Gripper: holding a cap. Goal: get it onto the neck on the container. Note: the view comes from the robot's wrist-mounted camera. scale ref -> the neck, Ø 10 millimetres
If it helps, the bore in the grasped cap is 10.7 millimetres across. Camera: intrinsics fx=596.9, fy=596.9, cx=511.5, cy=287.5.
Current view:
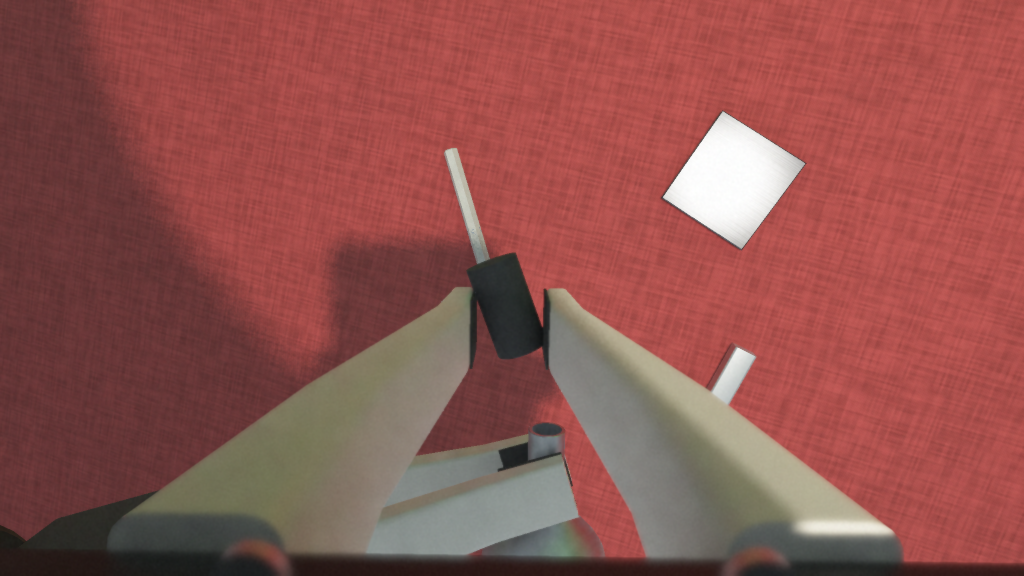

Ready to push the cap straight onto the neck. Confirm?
Not yet. Swing the cap's rear end 20 deg right, pivoting on its leading end. Shift the cap 0.70 cm right and 0.30 cm away from the camera. Then guide it straight on.
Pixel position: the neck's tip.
x=546, y=429
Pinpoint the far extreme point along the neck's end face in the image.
x=546, y=421
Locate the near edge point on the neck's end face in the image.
x=547, y=437
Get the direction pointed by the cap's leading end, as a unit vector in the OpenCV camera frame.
[0.33, 0.93, 0.17]
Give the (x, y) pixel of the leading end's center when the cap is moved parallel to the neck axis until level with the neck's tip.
x=521, y=432
